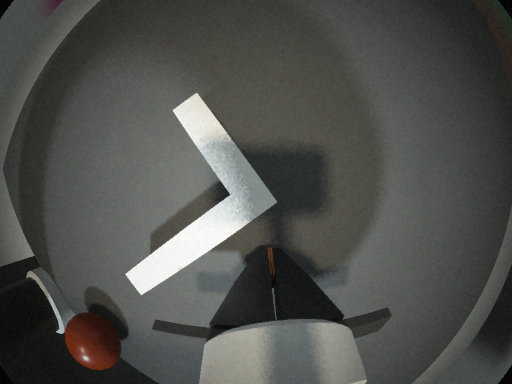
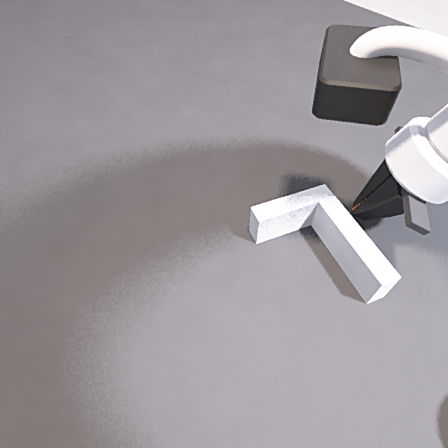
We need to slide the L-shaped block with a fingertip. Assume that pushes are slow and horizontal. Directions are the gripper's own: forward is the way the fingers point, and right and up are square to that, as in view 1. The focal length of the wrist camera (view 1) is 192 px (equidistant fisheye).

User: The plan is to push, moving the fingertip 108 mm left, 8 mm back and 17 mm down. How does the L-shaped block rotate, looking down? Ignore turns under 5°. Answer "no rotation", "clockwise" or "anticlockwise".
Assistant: clockwise
